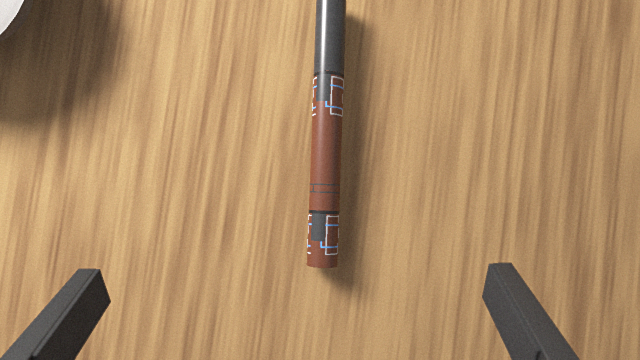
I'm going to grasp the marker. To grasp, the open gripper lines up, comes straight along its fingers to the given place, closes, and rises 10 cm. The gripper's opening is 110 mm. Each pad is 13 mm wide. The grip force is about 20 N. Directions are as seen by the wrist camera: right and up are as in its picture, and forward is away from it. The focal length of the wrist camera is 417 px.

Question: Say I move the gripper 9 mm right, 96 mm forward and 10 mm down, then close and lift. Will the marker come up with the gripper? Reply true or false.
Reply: true

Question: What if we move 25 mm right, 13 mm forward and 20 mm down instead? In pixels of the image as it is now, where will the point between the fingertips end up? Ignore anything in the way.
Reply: (374, 334)

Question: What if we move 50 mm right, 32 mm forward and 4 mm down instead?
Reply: (435, 271)

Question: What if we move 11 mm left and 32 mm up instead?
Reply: (255, 173)
